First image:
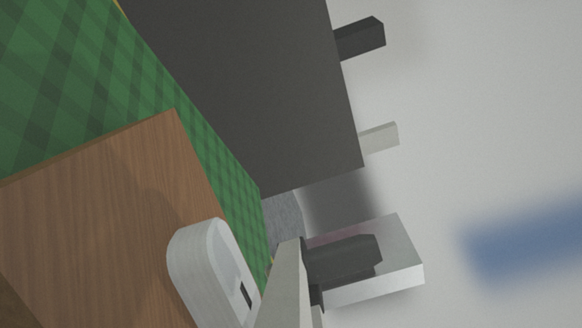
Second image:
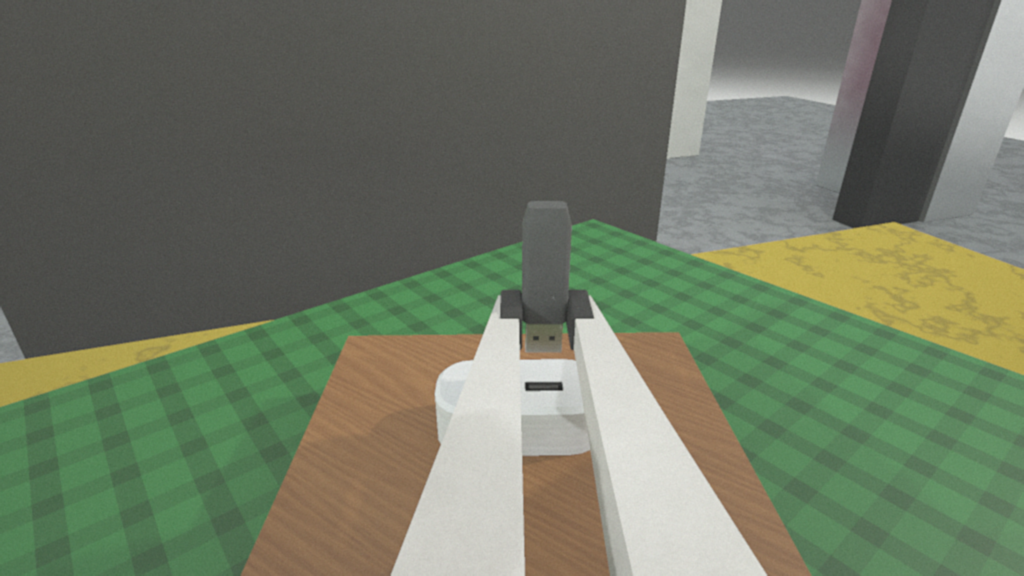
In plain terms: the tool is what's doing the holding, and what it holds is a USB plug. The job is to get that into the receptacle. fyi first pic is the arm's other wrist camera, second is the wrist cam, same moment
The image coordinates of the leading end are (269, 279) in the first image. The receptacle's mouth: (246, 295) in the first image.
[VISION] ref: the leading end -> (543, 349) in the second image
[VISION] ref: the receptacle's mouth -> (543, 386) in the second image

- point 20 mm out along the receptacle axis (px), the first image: (289, 283)
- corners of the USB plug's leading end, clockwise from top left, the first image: (265, 265), (274, 286), (273, 293), (264, 271)
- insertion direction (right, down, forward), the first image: [-0.94, 0.31, 0.11]
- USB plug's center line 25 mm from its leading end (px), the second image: (545, 282)
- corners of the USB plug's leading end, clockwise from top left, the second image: (525, 345), (560, 345), (561, 353), (525, 353)
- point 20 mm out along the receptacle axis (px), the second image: (545, 334)
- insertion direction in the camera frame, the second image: [0.00, 0.89, 0.45]
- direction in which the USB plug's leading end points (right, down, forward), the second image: [0.00, 0.89, 0.45]
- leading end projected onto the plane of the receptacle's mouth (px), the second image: (542, 374)
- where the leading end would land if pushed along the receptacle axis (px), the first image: (248, 285)
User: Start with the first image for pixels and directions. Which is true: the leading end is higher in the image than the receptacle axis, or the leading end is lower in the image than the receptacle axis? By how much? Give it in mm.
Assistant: 3.9 mm higher
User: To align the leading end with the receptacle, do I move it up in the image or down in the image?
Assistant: down
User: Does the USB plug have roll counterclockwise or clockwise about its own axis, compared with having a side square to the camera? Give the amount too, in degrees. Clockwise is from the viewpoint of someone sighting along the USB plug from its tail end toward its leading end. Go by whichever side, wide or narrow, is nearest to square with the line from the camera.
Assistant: 35° counterclockwise
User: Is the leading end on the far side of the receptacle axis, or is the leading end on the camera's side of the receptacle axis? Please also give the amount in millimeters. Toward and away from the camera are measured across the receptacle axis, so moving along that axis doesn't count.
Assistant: 5.2 mm to the far side
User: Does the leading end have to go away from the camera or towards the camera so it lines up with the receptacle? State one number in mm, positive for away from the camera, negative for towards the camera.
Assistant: -5.2
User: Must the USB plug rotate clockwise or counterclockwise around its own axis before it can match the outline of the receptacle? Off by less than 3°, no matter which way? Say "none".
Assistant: none
